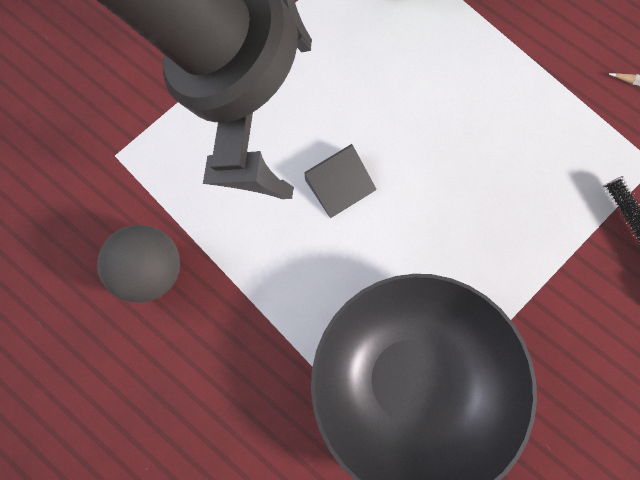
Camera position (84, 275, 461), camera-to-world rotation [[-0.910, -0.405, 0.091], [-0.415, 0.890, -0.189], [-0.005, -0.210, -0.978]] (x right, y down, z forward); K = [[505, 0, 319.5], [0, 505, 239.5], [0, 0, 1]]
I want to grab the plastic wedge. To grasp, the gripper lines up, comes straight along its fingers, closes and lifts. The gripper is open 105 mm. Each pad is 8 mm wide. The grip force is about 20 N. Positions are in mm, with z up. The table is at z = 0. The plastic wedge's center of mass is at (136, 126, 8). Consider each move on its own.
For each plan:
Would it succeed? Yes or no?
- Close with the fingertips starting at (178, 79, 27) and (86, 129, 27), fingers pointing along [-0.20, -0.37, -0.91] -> No
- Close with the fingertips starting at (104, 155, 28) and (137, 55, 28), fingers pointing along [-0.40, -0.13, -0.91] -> No
